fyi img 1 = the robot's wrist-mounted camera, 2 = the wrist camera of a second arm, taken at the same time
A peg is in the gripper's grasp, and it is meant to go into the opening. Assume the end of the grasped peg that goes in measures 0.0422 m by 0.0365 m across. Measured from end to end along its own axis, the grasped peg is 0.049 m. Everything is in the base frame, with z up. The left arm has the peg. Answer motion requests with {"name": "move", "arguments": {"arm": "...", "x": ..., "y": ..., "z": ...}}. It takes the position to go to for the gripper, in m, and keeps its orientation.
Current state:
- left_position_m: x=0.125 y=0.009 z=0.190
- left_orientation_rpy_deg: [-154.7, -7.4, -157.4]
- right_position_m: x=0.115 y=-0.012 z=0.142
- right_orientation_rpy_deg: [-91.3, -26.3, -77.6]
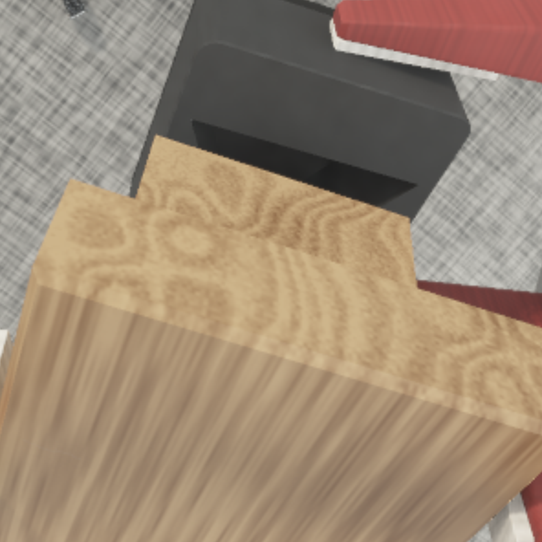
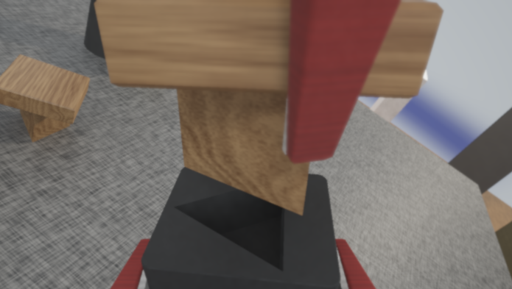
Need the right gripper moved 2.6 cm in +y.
{"name": "move", "arguments": {"arm": "right", "x": 0.115, "y": 0.014, "z": 0.142}}
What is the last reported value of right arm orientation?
[-91.3, -26.3, -77.6]
